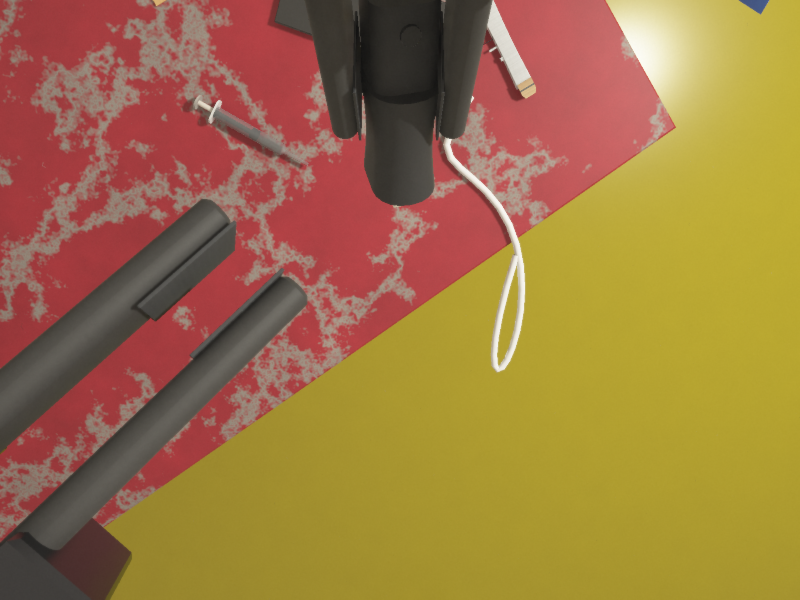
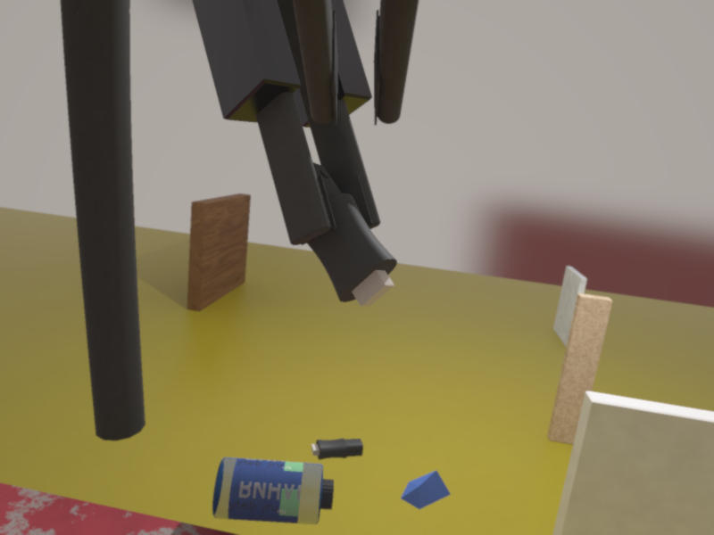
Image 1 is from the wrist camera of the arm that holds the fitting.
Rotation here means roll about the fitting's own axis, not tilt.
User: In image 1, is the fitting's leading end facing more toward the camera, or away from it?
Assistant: away
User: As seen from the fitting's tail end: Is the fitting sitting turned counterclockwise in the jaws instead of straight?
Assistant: yes
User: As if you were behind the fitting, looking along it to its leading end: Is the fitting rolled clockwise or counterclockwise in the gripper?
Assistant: counterclockwise
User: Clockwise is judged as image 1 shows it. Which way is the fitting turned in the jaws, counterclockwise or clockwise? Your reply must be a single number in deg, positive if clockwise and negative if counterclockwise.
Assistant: -15
